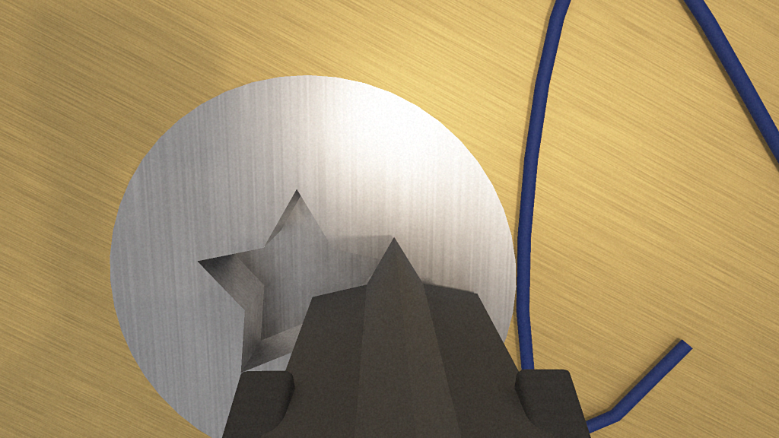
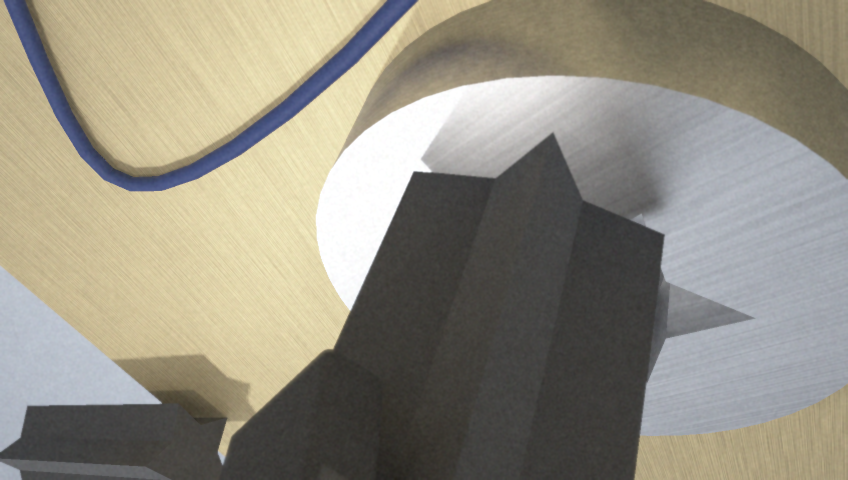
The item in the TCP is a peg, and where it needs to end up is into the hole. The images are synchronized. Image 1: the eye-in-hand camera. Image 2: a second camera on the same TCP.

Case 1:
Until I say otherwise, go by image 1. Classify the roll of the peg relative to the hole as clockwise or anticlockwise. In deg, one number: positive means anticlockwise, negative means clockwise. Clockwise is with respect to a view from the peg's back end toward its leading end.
1
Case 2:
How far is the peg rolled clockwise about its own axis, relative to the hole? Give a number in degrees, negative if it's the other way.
-1
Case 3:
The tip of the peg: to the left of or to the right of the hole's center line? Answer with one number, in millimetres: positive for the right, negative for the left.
24.3
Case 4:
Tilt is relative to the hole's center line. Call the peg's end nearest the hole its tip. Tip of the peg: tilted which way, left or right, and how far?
2° to the left
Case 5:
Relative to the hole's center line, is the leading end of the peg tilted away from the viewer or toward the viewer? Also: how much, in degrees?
1° away
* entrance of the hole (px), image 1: (299, 294)
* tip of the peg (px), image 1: (395, 320)
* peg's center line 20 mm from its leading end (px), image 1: (397, 355)
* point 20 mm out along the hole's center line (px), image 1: (282, 324)
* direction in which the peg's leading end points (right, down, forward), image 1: [-0.02, -0.19, 0.98]
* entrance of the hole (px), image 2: (598, 306)
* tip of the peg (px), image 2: (529, 228)
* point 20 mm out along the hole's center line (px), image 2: (583, 404)
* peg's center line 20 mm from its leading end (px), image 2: (500, 328)
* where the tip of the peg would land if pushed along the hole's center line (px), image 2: (531, 219)
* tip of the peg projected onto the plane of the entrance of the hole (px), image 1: (395, 317)
